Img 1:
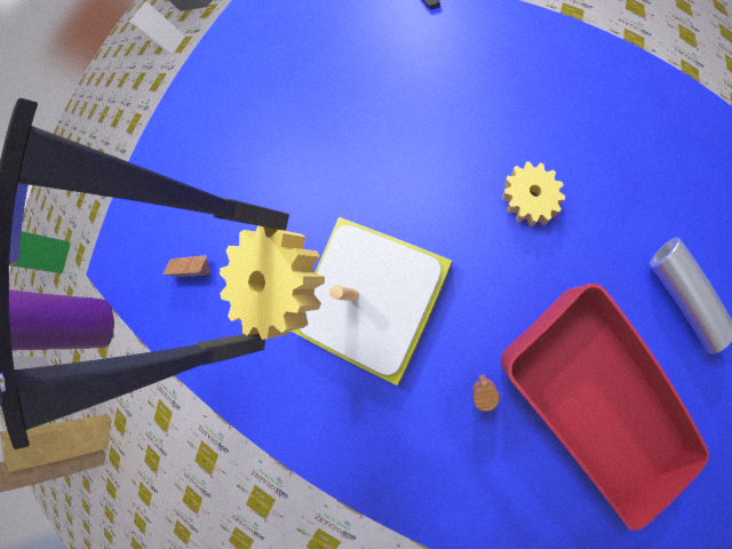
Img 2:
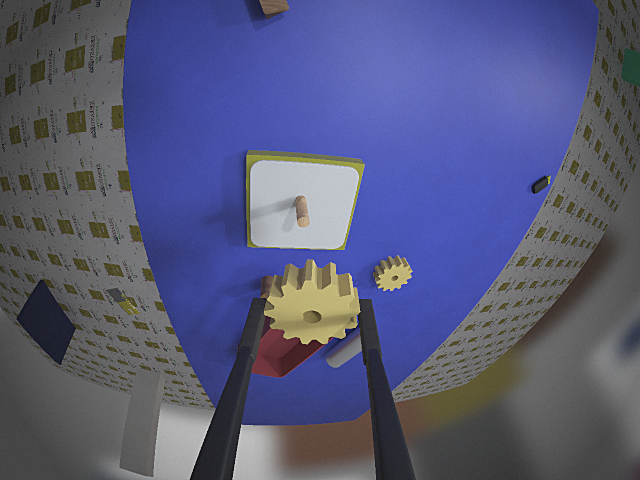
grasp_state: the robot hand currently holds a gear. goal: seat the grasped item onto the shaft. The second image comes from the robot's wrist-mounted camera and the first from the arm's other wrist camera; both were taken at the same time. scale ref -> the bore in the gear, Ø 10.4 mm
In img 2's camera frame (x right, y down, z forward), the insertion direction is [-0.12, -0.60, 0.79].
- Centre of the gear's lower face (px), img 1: [280, 281]
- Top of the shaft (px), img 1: [335, 292]
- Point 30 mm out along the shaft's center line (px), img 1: [318, 288]
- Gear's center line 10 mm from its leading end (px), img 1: [266, 282]
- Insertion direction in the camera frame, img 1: [0.27, 0.11, 0.96]
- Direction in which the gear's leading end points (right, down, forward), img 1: [0.41, 0.01, 0.91]
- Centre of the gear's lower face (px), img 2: [313, 295]
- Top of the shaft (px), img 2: [303, 222]
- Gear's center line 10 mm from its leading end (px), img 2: [312, 307]
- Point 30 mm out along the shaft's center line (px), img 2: [306, 245]
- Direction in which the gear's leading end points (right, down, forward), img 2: [0.02, -0.52, 0.86]
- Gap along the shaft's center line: 77 mm
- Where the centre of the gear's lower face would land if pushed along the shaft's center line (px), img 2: [303, 222]
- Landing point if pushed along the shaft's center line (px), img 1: [336, 292]
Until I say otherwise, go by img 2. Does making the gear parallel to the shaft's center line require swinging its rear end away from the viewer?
Yes
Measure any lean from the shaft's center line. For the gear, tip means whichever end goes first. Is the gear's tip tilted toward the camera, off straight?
No.
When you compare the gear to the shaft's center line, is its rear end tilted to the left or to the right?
Left
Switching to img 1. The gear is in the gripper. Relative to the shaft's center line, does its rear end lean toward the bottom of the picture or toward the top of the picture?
Down
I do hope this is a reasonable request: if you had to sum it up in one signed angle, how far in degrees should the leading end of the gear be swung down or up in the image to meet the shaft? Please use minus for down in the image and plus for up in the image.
-7°
